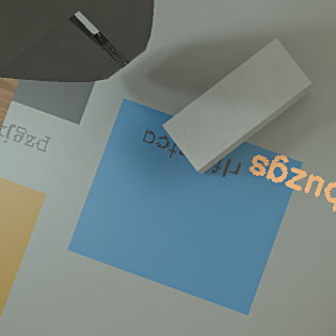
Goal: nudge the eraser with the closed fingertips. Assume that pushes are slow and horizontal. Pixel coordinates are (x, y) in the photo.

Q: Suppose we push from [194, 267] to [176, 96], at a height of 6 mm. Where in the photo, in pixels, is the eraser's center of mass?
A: [238, 107]

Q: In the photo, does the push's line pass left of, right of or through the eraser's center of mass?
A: Left of it

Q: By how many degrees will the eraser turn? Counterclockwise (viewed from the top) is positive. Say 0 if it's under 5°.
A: -55
